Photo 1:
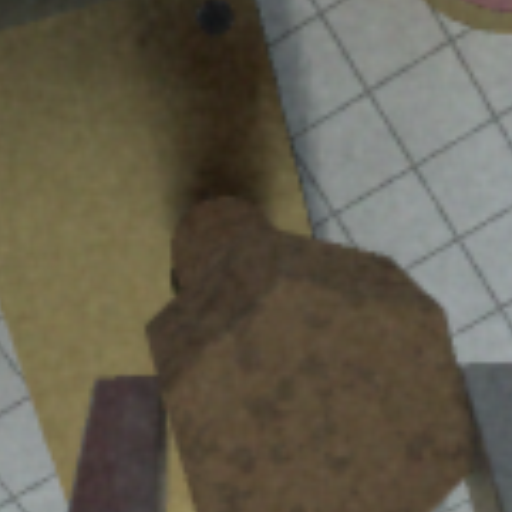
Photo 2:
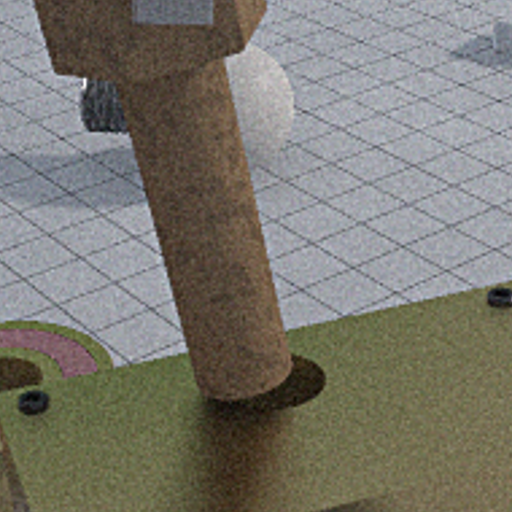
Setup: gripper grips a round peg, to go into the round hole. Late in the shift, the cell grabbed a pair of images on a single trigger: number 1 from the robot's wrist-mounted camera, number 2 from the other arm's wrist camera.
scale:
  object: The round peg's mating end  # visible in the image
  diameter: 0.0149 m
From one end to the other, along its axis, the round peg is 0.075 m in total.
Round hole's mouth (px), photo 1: (225, 276)
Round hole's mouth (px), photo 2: (276, 380)

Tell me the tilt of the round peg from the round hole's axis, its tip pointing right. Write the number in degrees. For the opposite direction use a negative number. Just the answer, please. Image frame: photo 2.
9

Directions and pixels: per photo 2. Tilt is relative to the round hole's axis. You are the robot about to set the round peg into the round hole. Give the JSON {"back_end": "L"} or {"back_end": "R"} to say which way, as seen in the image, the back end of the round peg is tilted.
{"back_end": "L"}
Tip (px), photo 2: (244, 372)
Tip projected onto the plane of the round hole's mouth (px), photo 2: (244, 384)

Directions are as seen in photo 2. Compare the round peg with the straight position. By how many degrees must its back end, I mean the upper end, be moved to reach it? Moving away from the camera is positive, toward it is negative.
-3°

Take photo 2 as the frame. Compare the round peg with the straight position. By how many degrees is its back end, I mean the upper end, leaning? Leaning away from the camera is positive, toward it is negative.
+3°
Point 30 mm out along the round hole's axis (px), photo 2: (267, 205)
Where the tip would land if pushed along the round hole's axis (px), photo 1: (223, 244)
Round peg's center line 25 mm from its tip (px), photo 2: (208, 225)
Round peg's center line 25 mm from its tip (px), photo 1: (248, 294)
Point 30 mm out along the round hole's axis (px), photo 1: (239, 370)

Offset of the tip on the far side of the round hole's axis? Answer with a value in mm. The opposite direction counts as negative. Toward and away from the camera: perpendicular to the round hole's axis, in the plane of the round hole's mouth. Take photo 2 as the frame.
-0.5

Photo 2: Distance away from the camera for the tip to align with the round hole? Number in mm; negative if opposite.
0.5
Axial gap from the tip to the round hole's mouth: 2.1 mm
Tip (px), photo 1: (224, 249)

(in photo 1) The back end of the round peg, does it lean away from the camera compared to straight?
No

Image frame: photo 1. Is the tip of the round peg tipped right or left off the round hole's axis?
Left

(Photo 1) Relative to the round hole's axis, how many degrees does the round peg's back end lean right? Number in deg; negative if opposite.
5
